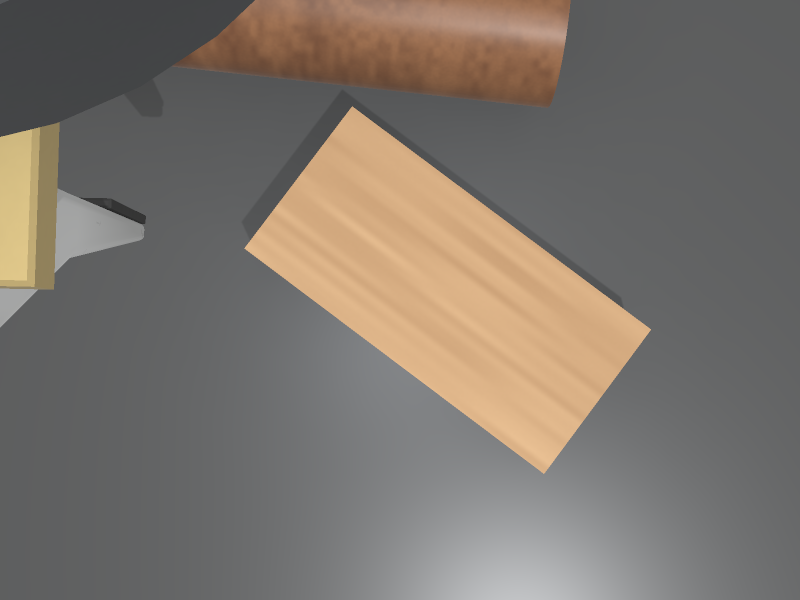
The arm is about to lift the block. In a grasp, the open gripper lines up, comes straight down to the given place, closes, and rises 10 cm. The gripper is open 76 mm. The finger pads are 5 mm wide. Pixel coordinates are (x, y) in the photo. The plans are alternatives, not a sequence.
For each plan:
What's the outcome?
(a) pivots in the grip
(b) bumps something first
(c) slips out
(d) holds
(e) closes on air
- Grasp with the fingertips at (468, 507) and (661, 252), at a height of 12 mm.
d
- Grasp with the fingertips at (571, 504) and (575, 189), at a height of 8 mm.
c
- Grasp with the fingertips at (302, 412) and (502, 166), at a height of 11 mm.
d
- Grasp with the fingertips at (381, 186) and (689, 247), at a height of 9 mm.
b
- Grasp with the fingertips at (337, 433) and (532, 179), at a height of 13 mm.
d
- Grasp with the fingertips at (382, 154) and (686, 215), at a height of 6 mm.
b
